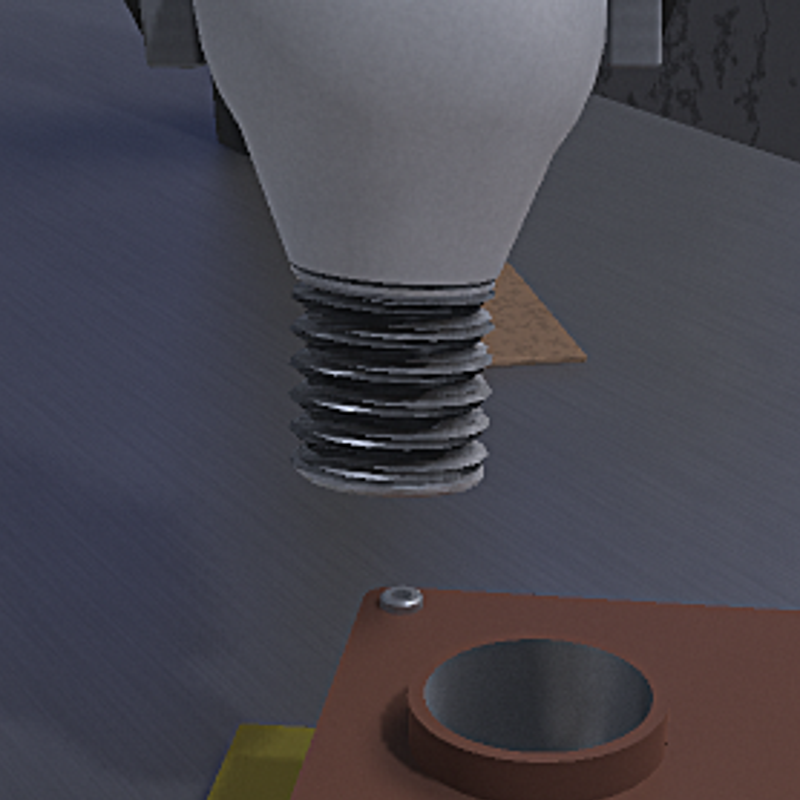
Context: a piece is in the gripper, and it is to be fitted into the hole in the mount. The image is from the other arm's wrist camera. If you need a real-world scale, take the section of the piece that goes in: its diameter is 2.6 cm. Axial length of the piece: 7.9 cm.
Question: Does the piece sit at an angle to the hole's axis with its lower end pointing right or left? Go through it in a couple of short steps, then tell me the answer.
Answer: Lower end at [388, 471]
50 mm back along its center line: [401, 52]
If it were straight, that would be at [374, 57]
The difference has a component of 25.0 px right
At about 8.69 px/mm, that's 25.0 / 8.69 = 2.9 mm
Its top leans asin(2.9 / 50) = 3° that way, so its lower end points left
Answer: Left

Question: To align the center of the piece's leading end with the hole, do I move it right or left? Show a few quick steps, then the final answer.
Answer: Lower end at [388, 471], hole at [539, 692]
Gap along the axis ≈ 10.8 mm
Pushed straight in, it lands at [391, 547]
Its miss has a component of 146.2 px left
Scale that way ≈ 7.97 px/mm
Offset = 146.2 / 7.97 = 18.3 mm
Answer: Right

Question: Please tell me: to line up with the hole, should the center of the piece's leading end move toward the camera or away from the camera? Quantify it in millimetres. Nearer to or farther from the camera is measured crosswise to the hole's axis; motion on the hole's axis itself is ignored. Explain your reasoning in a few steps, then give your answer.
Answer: Lower end at [388, 471], hole at [539, 692]
Gap along the axis ≈ 10.8 mm
Pushed straight in, it lands at [391, 547]
Its miss has a component of 144.3 px away from the camera
Scale that way ≈ 3.66 px/mm
Offset = 144.3 / 3.66 = 39.4 mm
Answer: Toward, 39.4 mm

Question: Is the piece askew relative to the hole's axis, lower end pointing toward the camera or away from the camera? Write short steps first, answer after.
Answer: If it were straight, the piece would be seen about 67° from end-on
It's seen about 75° from end-on
Its top leans 75 - 67 = 8° away from the camera, so its lower end points toward the camera
Answer: Toward
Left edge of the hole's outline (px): [424, 692]
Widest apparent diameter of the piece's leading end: 181 px
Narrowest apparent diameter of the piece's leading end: 49 px
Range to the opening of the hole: 20.1 cm
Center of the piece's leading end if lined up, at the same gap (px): [541, 610]
